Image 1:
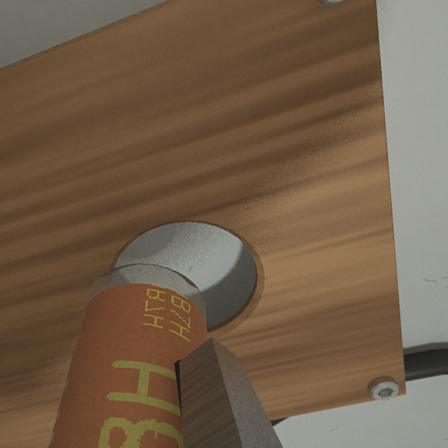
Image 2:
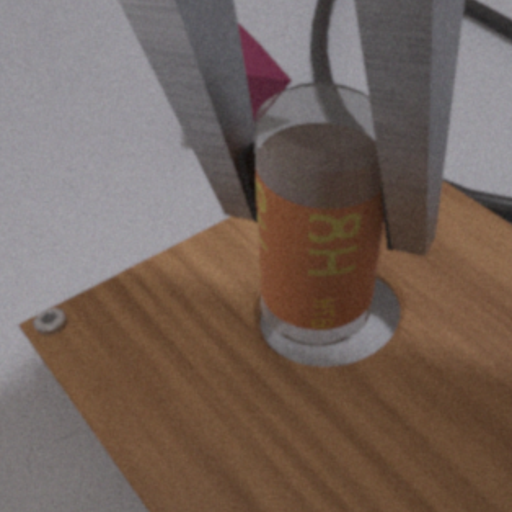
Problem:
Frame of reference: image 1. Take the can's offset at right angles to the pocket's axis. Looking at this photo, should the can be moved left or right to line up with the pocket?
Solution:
It should be moved right.

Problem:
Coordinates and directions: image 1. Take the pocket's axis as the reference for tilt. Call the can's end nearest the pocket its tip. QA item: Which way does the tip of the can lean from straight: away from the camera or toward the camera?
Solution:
The tip leans 6° toward the camera.

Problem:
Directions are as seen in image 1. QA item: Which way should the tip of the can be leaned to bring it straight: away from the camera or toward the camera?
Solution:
The tip should be leaned 6° away from the camera.

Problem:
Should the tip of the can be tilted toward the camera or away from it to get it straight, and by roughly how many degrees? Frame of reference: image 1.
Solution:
Away from the camera, 6°

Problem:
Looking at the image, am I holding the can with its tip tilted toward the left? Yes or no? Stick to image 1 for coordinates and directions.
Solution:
No

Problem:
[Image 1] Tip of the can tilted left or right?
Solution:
Right

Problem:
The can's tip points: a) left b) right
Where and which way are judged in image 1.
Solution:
b

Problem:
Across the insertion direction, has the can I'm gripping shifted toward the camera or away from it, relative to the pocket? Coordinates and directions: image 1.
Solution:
It has shifted toward the camera.
